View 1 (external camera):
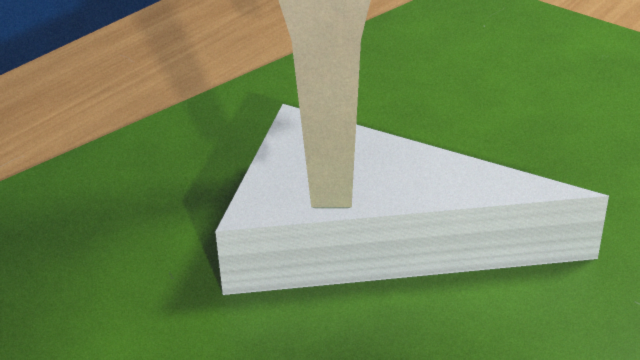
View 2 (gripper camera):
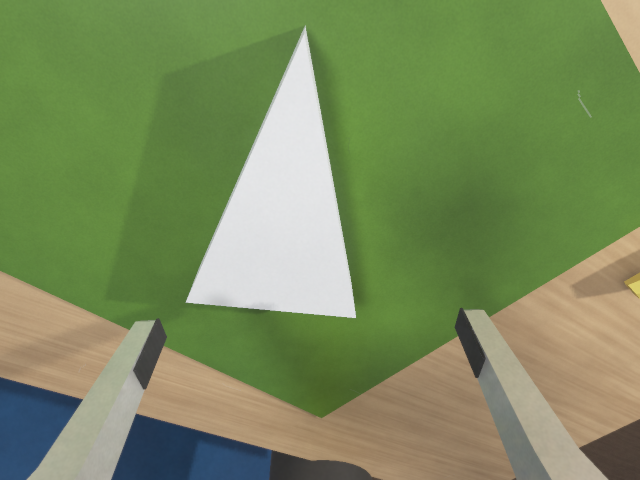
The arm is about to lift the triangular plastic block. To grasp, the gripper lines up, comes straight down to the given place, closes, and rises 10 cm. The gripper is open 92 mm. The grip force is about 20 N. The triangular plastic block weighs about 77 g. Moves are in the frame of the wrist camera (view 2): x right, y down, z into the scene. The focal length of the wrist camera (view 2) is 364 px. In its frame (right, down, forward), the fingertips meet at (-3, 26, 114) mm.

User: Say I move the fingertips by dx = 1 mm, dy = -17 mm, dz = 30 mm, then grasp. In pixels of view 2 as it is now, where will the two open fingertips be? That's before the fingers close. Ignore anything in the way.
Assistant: (198, 266) and (430, 258)

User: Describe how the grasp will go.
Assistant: A finger hits the triangular plastic block on the way in.
